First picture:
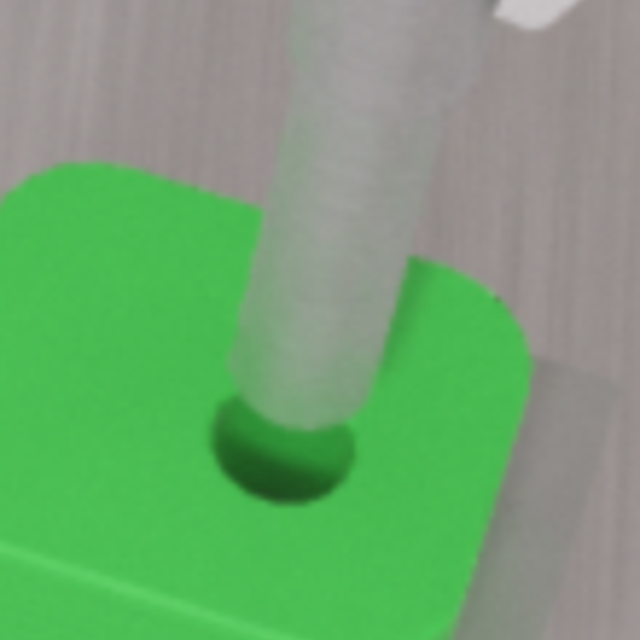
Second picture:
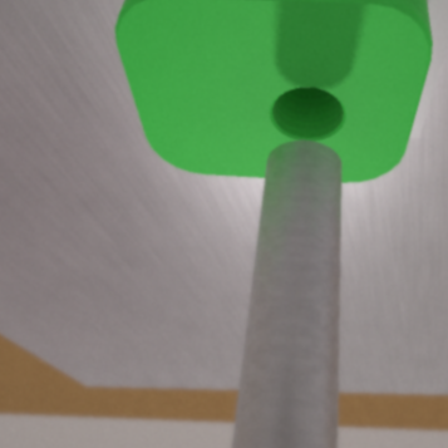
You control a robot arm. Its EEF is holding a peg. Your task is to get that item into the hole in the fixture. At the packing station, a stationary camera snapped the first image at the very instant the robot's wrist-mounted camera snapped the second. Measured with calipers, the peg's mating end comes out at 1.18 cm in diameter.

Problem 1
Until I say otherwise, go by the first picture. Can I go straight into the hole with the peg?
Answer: Yes. It's lined up and straight, so slide it straight in.
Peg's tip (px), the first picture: (302, 368)
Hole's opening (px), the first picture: (283, 439)
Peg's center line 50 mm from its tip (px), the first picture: (394, 5)
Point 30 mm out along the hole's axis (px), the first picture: (334, 238)
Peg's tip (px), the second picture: (304, 165)
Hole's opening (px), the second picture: (307, 115)
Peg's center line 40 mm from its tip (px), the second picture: (285, 440)
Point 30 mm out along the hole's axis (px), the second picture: (296, 274)
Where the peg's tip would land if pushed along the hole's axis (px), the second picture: (307, 115)
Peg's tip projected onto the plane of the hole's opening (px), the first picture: (284, 439)
